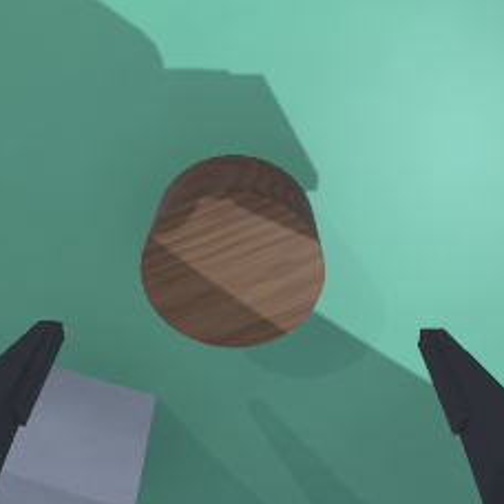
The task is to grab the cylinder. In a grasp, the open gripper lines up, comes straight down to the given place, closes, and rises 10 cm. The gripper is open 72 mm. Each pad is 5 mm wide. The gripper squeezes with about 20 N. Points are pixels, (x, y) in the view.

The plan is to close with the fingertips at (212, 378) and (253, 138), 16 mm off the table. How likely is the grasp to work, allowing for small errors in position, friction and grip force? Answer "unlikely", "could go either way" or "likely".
likely
